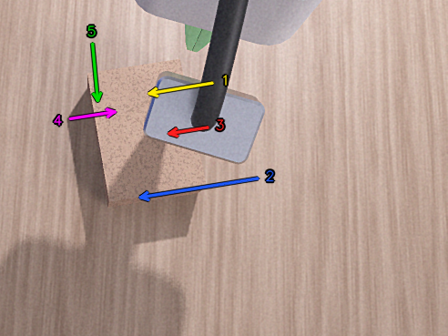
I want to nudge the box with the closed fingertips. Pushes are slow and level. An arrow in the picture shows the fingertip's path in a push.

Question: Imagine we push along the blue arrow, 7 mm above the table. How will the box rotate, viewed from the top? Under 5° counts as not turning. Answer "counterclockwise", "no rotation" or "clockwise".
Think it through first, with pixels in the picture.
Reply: The push goes from [257, 178] to [140, 197].
In the picture, it goes mostly left.
The center of mass is at [143, 134].
The push's line passes below the center of mass.
Pushing left, below the center of mass, turns it clockwise.
Answer: clockwise
